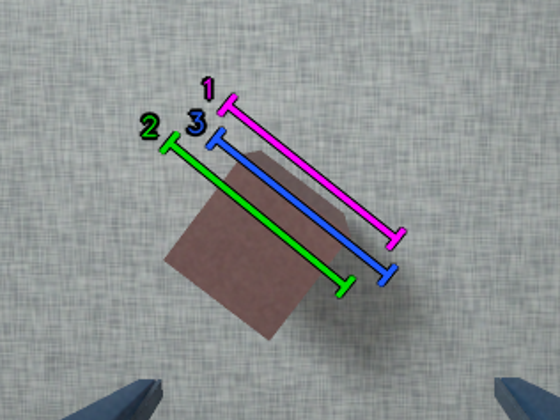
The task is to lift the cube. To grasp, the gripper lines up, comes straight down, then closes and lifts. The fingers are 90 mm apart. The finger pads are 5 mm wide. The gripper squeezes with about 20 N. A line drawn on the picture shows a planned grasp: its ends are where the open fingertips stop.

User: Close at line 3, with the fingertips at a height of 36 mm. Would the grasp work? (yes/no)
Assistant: yes
